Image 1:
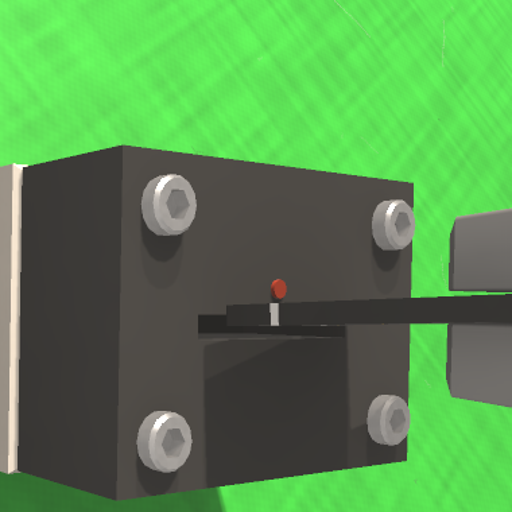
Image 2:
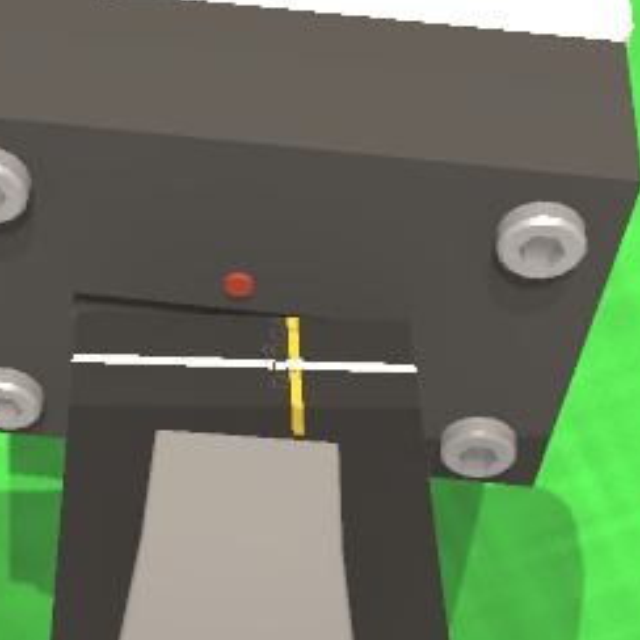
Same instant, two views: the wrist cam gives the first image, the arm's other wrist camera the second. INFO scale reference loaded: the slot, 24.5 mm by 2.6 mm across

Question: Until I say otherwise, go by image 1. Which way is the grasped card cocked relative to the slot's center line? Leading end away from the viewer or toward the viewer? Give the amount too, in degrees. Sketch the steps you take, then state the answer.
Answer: If it were straight, the grasped card would be seen about 57° from end-on
It's seen about 62° from end-on
Its rear end leans 62 - 57 = 5° away from the viewer, so its leading end points toward the viewer
So: Toward, 5 degrees

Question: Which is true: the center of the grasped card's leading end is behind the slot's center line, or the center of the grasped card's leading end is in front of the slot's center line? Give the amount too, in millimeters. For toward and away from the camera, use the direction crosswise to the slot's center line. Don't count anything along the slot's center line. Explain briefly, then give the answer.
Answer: Image 1: leading end at (291, 315), slot at (276, 326)
Image 2: leading end at (242, 323), slot at (235, 321)
Let g be the gap along the axis, d the offset away from image 1's camera, and s the offset downward in image 1
s ≈ -1.2 mm
In image 1 it looks 1.3 mm out along the axis: 0.83 g + 0.56 d = 1.3
In image 2 it looks 0.5 mm across the axis (right is positive): 1.0 d - 0.01 s = 0.5
Solving: g = 1.2 mm, d = 0.5 mm
So: Behind, 0.5 mm

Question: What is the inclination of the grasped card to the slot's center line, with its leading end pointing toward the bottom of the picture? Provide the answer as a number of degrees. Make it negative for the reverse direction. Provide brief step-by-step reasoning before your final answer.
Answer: Leading end at (291, 315)
10 mm back along its center line: (397, 313)
If it were straight, that would be at (392, 318)
The difference has a component of 5.2 px toward the top of the picture
At about 10.38 px/mm, that's 5.2 / 10.38 = 0.5 mm
Its rear end leans asin(0.5 / 10) = 3° that way, so its leading end points toward the bottom of the picture
So: 3
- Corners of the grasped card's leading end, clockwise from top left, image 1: (224, 305), (347, 306), (348, 325), (225, 326)
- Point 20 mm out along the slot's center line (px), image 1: (499, 335)
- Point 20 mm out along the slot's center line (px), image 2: (210, 548)
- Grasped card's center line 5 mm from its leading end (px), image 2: (243, 374)
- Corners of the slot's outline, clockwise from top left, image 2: (70, 292), (404, 326), (399, 349), (71, 316)
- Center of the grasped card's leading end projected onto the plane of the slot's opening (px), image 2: (244, 310)
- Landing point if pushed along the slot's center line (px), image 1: (279, 315)
